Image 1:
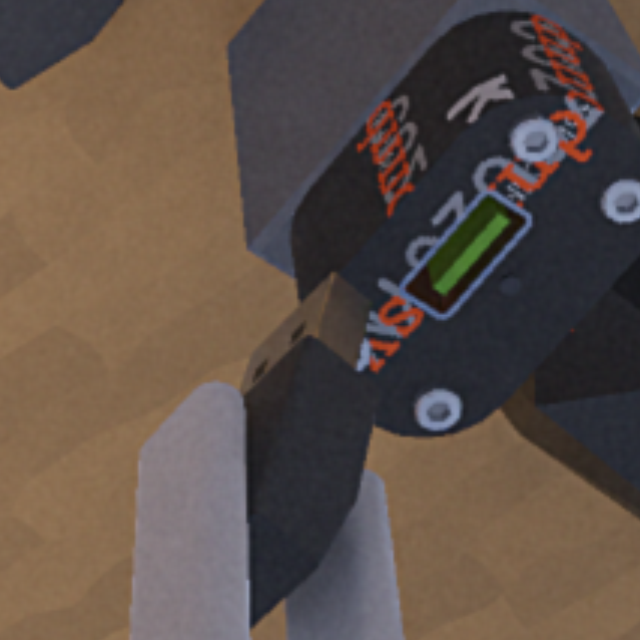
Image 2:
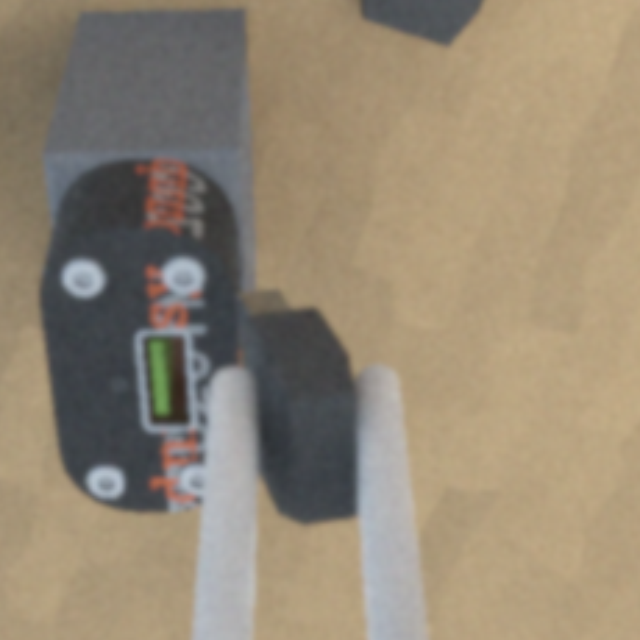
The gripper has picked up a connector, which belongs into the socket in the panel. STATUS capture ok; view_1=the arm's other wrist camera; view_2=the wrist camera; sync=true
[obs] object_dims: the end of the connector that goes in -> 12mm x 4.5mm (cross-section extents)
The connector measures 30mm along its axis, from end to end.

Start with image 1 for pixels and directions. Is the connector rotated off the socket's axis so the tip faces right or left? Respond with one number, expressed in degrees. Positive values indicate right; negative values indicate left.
15

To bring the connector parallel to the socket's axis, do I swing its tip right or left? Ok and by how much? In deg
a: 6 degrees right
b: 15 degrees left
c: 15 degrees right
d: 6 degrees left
b

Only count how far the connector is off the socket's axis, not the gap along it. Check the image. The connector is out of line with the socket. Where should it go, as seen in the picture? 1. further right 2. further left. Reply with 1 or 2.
1

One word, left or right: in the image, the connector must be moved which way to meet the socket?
right

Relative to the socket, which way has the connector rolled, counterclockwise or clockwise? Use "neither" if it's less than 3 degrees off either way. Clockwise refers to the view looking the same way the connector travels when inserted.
neither

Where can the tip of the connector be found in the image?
(311, 327)

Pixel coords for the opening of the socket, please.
(465, 254)

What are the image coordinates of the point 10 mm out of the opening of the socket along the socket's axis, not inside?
(485, 321)

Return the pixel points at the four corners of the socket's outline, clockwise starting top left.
(487, 191), (529, 219), (443, 316), (401, 289)

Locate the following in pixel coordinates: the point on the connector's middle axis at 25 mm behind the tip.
(251, 533)

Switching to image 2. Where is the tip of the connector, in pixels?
(261, 342)

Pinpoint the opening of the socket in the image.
(166, 381)

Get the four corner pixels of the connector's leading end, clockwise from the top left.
(237, 291), (279, 287), (284, 391), (243, 396)

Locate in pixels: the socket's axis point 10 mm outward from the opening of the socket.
(161, 430)

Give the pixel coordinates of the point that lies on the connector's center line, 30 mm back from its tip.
(326, 459)

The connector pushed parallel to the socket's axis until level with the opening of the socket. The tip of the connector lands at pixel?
(262, 303)

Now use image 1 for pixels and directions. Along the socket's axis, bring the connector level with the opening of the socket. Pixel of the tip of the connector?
(303, 270)

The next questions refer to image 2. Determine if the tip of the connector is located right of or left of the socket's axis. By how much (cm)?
right, 1.01 cm

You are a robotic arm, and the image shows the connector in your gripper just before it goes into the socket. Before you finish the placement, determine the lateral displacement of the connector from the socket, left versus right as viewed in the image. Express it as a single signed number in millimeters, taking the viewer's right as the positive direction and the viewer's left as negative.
+10.1 mm
